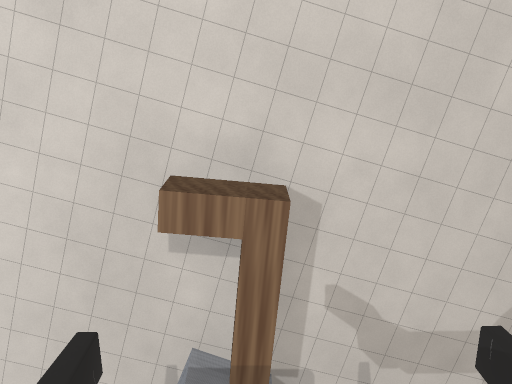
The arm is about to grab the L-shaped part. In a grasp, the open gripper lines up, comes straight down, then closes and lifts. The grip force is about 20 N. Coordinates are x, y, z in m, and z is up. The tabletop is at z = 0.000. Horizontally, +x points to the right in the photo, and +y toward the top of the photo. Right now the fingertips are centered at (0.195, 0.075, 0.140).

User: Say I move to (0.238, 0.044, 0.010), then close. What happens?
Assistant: A finger hits the L-shaped part on the way in.

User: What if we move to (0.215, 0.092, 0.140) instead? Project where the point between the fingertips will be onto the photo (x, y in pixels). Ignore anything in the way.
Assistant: (368, 295)

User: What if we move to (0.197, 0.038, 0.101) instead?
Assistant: (285, 371)

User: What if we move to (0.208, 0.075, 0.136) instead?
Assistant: (336, 341)
